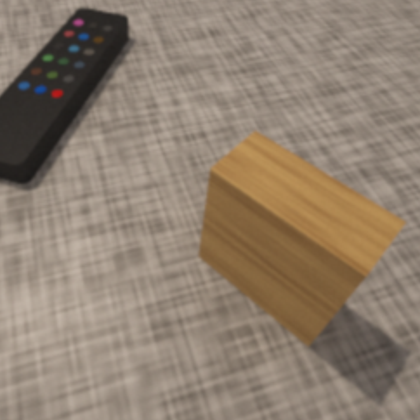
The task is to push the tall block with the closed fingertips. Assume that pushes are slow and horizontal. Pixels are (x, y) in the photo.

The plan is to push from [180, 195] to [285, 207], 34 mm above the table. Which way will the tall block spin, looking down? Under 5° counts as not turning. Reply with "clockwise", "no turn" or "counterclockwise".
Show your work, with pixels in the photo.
In the photo, it goes mostly right.
The center of mass is at [282, 242].
The push's line passes above the center of mass.
Pushing right, above the center of mass, turns it clockwise.
Answer: clockwise
